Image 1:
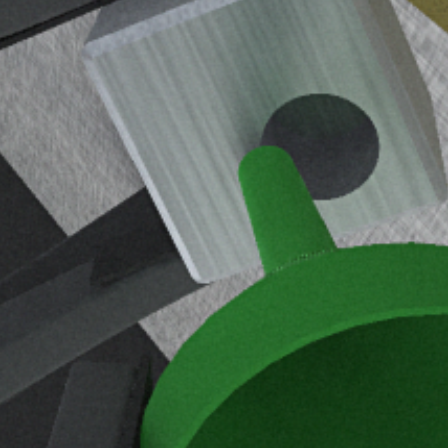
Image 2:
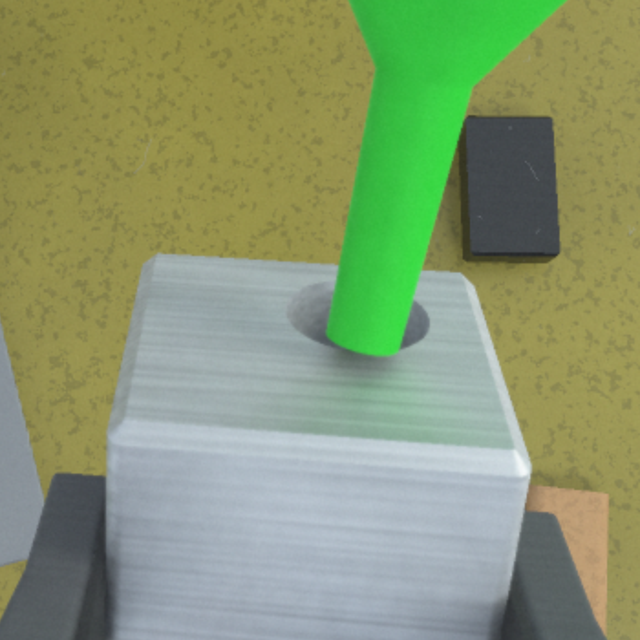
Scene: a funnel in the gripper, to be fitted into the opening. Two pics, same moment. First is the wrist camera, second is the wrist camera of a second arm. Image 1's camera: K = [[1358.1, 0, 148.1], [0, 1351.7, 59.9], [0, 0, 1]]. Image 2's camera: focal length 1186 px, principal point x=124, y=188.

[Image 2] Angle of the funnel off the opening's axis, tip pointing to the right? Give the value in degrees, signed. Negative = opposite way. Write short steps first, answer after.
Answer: Tip at x=362, y=340
30 mm back along its center line: x=428, y=54
If it were straight, that would be at x=393, y=63
The difference has a component of 35.9 px to the right
At about 10.81 px/mm, that's 35.9 / 10.81 = 3.3 mm
Its tail end leans asin(3.3 / 30) = 6° that way, so its tip points to the left
Answer: -6

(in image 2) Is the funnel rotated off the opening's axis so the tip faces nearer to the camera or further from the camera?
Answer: Nearer

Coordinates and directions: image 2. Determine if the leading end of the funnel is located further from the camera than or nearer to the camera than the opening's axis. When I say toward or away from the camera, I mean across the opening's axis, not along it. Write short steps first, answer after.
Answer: Image 2: tip at x=362, y=340, opening at x=356, y=314
Image 1: tip at x=265, y=170, opening at x=319, y=147
Let g be the gap along the axis, d the offset away from image 2's camera, and s the offset to the right in image 2
s ≈ 0.9 mm
In image 2 it looks -2.6 mm out along the axis: 0.87 g + 0.49 d = -2.6
In image 1 it looks -7.1 mm across the axis (right is positive): 0.96 d + 0.27 s = -7.1
Solving: g = 1.3 mm, d = -7.6 mm
Answer: Nearer
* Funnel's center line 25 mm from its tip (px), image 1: x=306, y=273
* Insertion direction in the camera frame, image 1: [0.12, -0.37, 0.92]
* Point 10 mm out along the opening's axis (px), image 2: x=365, y=232
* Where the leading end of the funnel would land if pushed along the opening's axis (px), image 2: x=361, y=351
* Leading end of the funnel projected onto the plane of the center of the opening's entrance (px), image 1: x=266, y=166

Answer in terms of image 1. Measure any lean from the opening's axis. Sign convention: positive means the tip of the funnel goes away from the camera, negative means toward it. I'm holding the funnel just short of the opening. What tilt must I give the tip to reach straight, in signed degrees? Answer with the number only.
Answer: 2

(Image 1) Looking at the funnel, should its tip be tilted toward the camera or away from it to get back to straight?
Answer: away
